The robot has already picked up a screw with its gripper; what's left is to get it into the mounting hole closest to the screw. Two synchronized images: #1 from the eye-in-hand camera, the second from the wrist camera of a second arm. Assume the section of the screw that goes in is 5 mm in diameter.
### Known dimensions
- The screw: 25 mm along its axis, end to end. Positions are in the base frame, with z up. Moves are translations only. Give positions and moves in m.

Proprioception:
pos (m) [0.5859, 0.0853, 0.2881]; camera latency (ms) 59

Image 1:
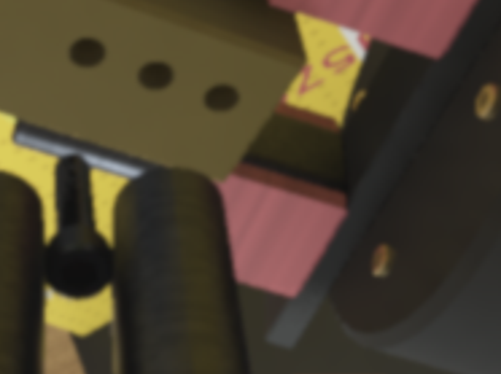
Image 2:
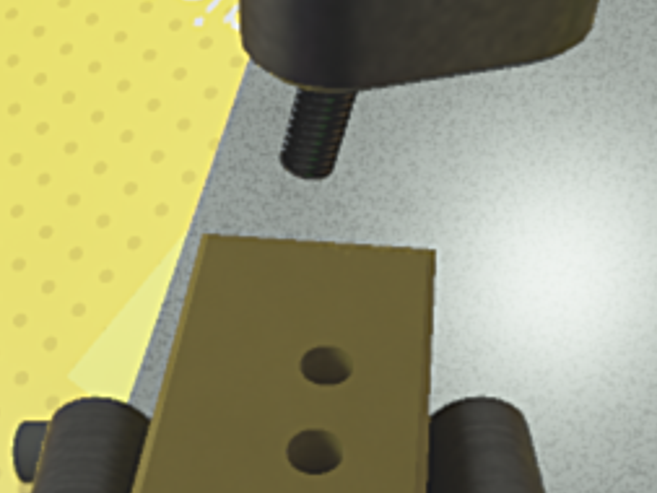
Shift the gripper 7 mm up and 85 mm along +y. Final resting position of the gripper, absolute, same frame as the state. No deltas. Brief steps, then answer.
Now at [0.5859, 0.0853, 0.2881]
Move by [0.0000, 0.0850, 0.0070]
x: 0.5859 + 0.0000 = 0.5859
y: 0.0853 + 0.0850 = 0.1703
z: 0.2881 + 0.0070 = 0.2951
=> [0.5859, 0.1703, 0.2951]
